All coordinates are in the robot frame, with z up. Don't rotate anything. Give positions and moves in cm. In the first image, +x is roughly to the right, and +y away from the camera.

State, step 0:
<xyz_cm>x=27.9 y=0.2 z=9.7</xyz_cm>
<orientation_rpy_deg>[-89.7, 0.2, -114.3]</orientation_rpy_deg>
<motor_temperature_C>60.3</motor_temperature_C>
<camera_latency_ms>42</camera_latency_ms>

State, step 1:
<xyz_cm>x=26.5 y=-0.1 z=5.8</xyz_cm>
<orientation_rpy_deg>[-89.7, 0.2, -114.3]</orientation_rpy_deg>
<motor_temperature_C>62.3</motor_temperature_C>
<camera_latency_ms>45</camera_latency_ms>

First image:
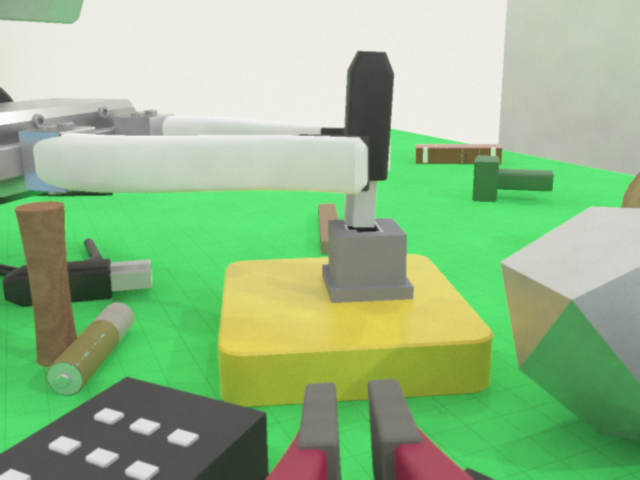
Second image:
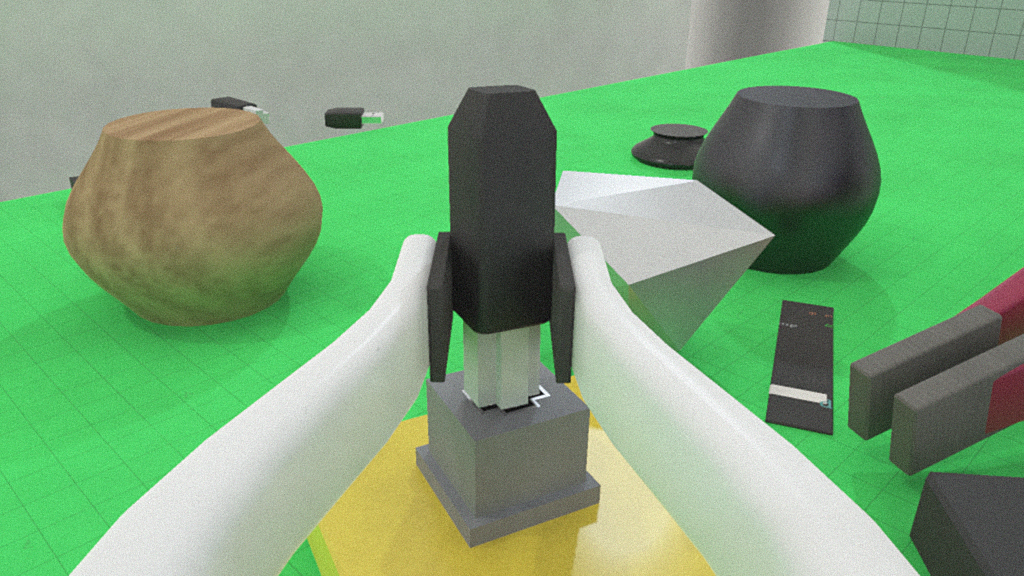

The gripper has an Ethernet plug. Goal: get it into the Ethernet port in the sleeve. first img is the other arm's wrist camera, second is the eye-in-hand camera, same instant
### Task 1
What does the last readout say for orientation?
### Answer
[-89.7, 0.2, -114.3]
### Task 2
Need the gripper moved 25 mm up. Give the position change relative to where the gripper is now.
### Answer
x=0.0 y=0.0 z=2.5
